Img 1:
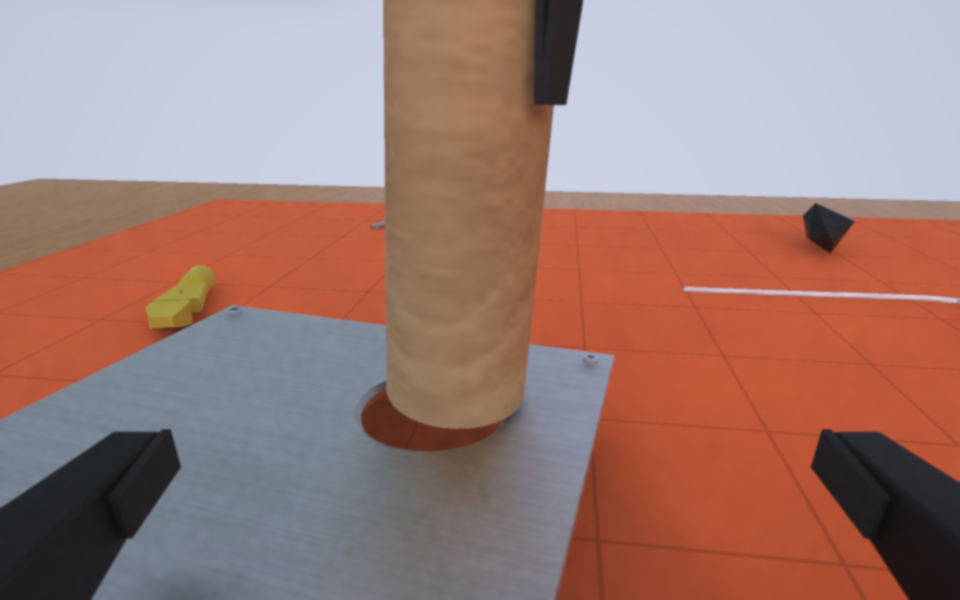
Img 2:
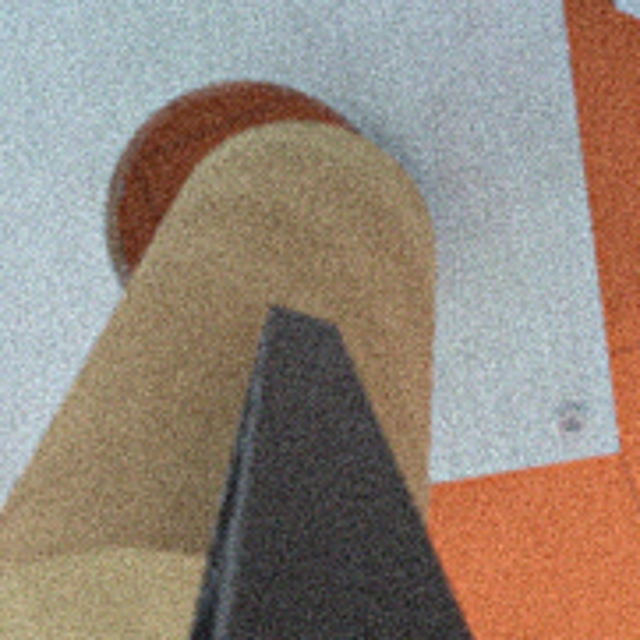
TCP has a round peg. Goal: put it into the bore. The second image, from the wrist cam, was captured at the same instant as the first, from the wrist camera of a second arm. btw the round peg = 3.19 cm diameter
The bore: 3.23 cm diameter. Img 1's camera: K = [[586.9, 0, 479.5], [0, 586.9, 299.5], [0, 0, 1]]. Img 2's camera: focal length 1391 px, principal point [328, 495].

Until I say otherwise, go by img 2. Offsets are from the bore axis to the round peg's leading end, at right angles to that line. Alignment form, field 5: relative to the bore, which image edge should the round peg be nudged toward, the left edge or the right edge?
Left edge
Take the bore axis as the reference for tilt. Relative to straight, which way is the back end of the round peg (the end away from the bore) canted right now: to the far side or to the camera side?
Far side
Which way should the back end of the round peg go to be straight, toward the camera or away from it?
Toward the camera, by 5°.
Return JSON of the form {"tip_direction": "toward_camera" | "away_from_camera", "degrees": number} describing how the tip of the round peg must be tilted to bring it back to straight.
{"tip_direction": "away_from_camera", "degrees": 5}
